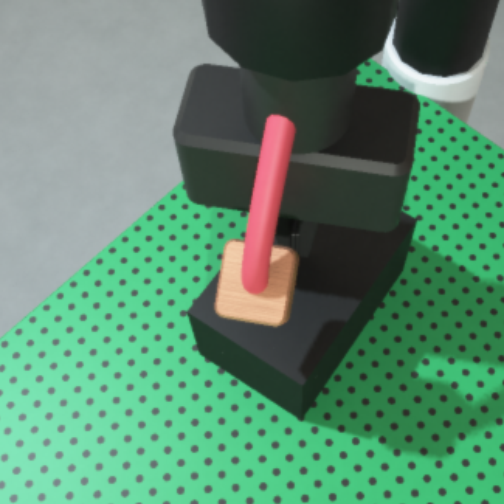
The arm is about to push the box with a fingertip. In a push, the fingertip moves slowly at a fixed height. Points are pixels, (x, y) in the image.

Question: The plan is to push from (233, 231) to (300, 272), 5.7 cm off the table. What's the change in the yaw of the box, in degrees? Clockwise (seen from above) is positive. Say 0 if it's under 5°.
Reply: 0
